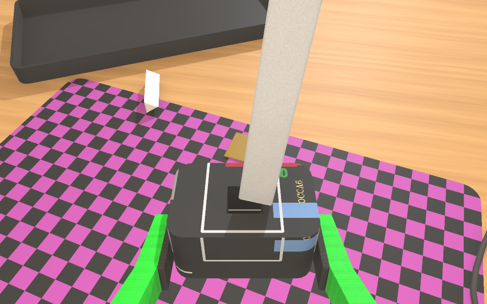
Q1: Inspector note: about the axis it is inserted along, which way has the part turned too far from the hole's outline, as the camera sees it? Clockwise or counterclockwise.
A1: clockwise
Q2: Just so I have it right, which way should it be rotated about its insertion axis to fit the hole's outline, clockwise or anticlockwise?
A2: Anticlockwise
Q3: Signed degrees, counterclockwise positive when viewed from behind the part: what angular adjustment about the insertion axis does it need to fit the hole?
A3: +11
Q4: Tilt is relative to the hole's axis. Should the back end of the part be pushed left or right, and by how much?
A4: Left, 6°
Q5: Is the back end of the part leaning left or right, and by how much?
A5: Right, 6°
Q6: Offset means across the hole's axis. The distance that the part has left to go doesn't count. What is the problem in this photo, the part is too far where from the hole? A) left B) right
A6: B
